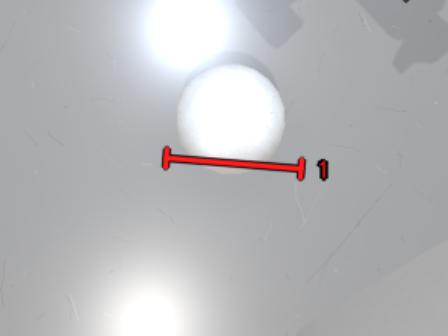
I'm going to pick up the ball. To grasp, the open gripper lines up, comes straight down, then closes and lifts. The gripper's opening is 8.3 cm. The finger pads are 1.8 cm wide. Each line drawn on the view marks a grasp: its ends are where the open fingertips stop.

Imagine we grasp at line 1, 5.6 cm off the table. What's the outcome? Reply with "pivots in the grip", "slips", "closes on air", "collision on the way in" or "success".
slips
